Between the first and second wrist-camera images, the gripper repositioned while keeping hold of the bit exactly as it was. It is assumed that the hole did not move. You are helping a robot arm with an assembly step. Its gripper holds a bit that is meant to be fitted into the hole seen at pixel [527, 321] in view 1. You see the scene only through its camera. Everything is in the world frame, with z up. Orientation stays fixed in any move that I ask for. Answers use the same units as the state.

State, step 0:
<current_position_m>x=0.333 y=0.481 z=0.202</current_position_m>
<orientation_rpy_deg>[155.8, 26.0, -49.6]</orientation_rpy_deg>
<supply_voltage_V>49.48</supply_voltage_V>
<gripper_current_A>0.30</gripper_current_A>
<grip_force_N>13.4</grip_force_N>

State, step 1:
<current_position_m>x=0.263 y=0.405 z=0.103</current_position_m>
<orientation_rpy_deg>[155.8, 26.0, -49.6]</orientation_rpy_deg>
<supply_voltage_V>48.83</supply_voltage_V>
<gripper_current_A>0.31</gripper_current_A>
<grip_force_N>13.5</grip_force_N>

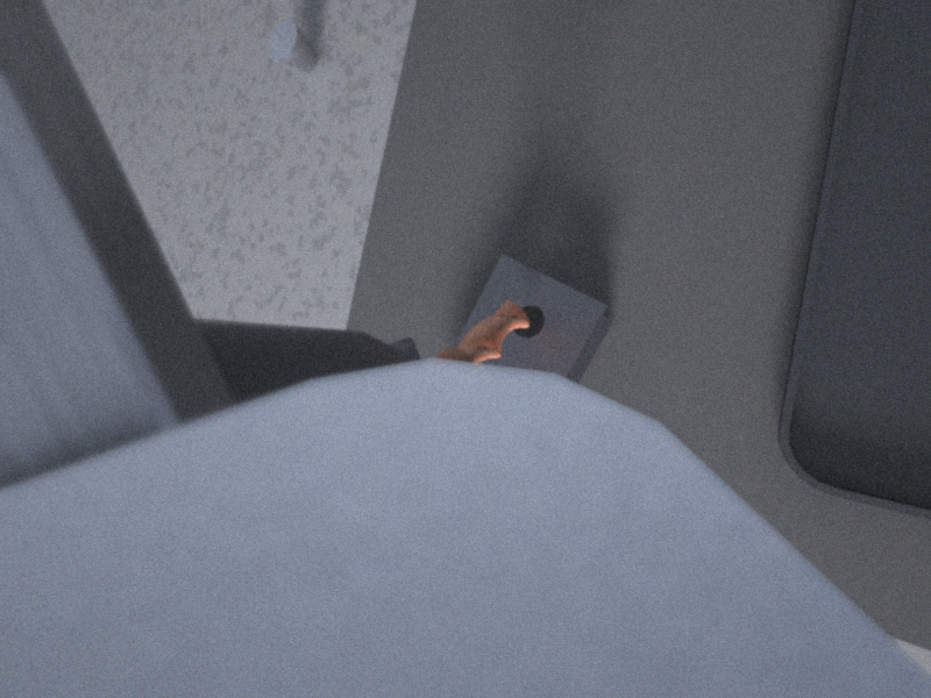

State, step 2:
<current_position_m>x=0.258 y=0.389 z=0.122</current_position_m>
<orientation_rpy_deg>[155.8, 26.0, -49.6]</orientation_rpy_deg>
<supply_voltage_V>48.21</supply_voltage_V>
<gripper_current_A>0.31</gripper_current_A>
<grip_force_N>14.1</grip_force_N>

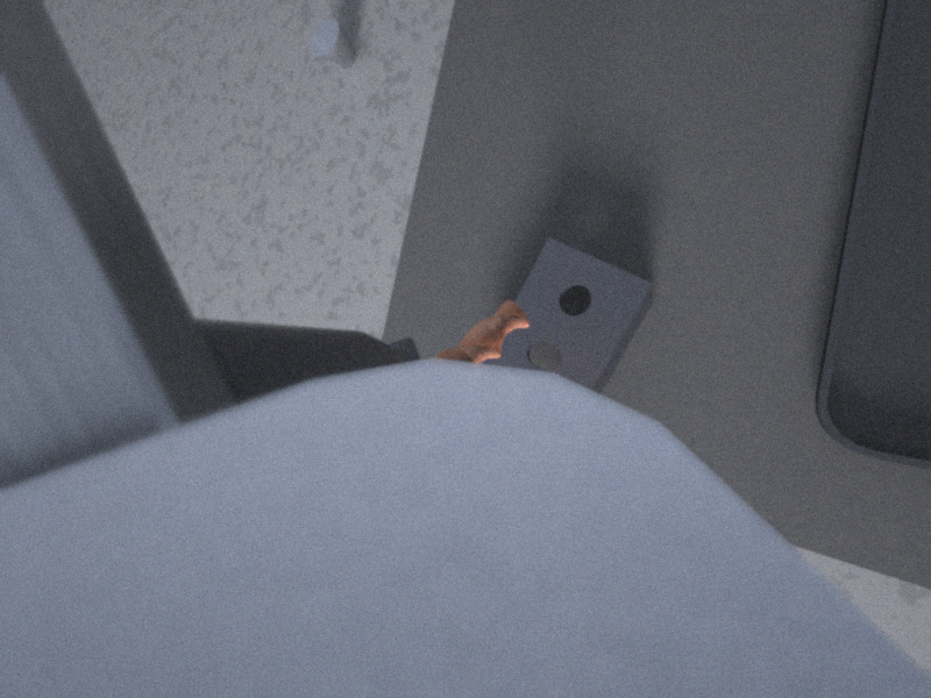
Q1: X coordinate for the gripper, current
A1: 0.258
